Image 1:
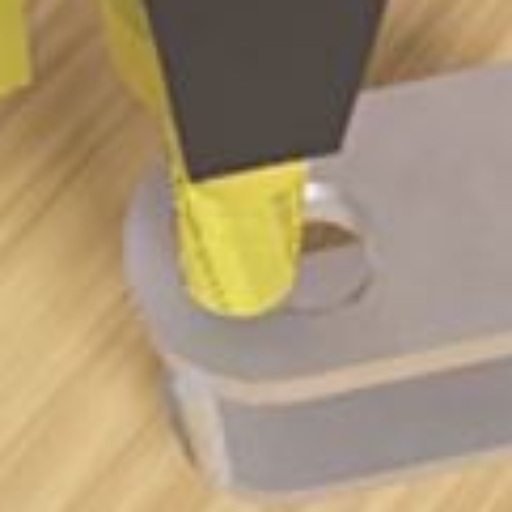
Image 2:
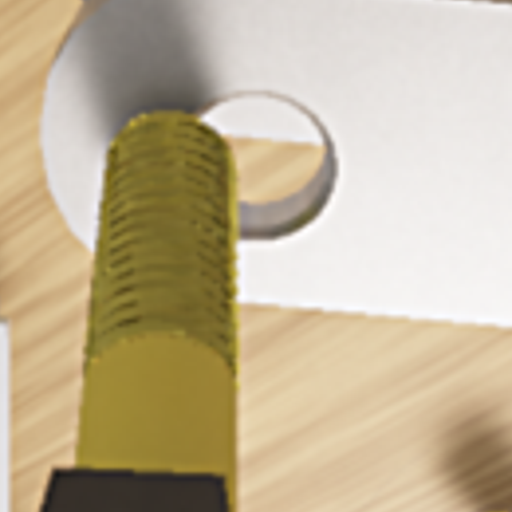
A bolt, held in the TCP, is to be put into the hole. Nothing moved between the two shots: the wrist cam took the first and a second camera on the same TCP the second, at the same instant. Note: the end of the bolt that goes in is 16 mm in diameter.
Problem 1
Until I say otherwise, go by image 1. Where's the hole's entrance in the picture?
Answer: [311, 248]
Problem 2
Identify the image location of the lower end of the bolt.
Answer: [239, 261]
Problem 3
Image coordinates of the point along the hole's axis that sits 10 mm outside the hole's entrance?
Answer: [309, 212]
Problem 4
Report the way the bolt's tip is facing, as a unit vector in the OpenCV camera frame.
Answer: [-0.01, 0.29, 0.96]
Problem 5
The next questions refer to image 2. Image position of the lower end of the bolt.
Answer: [171, 167]
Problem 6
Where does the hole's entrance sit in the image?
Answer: [255, 169]
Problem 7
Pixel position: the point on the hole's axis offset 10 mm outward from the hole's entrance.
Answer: [253, 211]
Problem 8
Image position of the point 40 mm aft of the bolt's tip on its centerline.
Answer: [159, 403]
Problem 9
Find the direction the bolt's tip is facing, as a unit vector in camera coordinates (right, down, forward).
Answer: [-0.02, -0.76, 0.65]
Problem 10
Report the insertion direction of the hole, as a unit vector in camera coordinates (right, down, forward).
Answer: [0.01, -0.67, 0.74]
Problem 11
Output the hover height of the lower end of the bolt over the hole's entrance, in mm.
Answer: 1 mm
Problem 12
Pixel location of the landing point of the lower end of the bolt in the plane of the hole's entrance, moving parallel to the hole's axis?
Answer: [171, 163]
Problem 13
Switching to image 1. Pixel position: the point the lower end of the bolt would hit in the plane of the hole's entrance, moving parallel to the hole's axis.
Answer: [240, 265]
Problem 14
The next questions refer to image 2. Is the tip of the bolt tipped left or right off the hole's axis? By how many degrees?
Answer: left, 2.6 deg
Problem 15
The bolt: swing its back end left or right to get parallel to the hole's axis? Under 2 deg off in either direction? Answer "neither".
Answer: left
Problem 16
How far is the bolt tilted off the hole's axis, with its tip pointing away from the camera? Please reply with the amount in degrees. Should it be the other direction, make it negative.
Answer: -6.9
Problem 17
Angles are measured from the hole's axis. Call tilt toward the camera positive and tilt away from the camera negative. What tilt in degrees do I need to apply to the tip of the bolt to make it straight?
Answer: -6.9°
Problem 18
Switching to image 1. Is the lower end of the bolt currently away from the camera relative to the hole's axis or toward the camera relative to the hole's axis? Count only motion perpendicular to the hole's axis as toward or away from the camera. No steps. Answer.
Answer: toward
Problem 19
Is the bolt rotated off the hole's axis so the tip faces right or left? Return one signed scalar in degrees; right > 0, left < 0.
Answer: -3.3
